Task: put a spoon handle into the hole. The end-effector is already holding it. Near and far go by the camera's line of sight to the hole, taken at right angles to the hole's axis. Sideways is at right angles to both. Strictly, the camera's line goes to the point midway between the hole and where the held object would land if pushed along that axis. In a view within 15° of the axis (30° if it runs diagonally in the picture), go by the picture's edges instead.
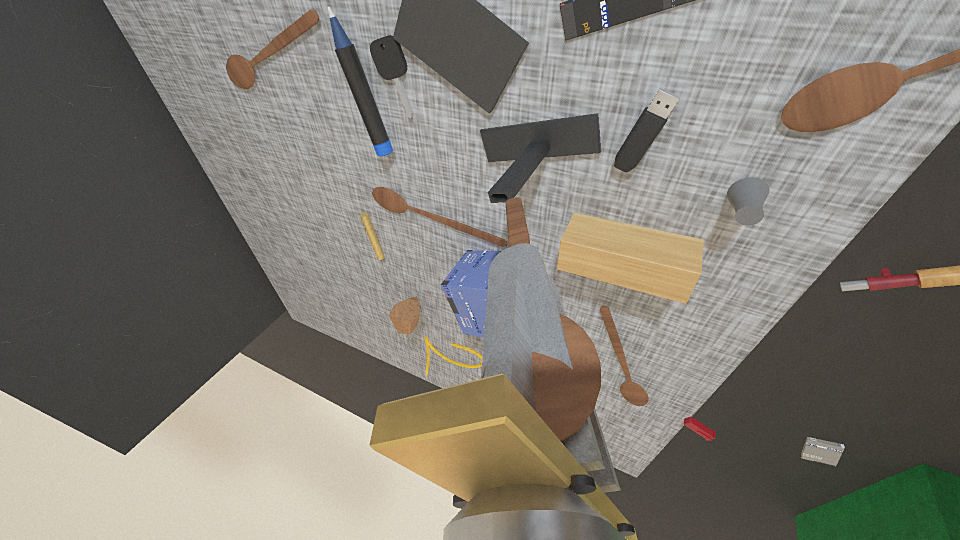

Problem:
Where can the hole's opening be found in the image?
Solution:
(499, 197)
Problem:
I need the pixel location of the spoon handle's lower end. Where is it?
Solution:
(513, 199)
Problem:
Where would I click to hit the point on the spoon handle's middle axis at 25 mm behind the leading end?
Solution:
(515, 215)
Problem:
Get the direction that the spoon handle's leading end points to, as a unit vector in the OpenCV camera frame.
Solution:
[0.04, -0.47, 0.88]
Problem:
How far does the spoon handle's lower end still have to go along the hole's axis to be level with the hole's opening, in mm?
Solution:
3 mm
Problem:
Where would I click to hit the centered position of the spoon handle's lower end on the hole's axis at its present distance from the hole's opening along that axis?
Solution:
(496, 200)
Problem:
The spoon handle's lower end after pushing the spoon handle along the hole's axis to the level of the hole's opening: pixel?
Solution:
(515, 196)
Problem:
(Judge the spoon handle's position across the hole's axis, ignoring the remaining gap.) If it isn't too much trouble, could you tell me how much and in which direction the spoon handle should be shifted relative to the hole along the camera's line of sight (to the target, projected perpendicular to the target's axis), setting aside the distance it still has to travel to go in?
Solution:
8 mm away from the camera
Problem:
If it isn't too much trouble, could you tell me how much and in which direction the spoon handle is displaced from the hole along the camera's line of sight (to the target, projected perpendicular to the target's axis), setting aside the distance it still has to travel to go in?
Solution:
8 mm toward the camera
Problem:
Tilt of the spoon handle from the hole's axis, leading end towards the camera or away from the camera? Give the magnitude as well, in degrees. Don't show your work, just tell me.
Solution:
26° away
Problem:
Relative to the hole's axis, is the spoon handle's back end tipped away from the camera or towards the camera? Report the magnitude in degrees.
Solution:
26° towards
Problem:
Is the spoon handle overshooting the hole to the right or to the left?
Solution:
right
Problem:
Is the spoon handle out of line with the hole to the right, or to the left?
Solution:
right
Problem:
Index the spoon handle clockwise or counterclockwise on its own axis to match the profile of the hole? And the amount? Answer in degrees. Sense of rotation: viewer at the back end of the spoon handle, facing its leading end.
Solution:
5° clockwise
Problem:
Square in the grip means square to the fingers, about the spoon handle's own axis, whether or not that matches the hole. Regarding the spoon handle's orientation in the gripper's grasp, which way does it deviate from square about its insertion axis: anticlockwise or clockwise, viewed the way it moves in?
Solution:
Clockwise
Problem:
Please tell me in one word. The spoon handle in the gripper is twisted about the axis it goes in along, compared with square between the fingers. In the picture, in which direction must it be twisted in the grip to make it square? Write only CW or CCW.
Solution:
CCW
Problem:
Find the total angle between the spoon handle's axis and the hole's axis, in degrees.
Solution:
28
